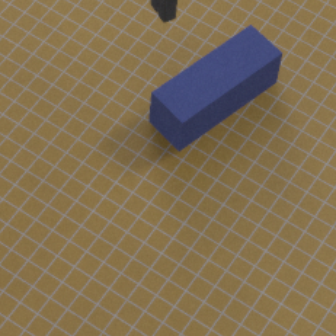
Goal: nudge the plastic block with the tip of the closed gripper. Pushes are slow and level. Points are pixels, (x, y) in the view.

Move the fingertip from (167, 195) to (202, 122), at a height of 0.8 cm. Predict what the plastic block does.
It slides, and turns clockwise by about 15° (seen from above).
